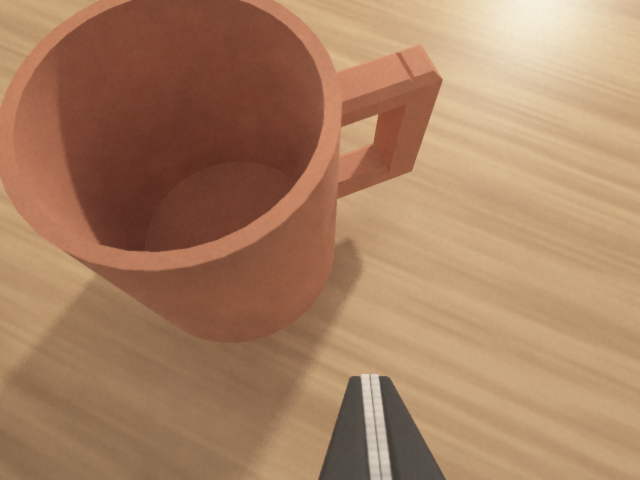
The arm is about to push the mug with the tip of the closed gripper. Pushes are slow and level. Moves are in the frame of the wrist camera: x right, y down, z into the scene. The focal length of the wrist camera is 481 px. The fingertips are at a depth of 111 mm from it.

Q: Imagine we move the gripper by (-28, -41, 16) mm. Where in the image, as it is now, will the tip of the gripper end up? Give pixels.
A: (256, 215)

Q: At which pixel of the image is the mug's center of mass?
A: (237, 195)

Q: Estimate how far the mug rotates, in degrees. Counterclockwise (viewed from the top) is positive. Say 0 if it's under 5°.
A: 0

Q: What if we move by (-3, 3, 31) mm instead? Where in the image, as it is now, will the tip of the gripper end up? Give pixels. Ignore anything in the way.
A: (348, 368)

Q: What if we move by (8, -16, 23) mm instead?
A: (389, 307)

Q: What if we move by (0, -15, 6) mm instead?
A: (365, 321)

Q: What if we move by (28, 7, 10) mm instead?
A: (476, 406)

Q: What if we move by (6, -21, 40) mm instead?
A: (373, 282)

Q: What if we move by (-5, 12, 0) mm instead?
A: (345, 443)
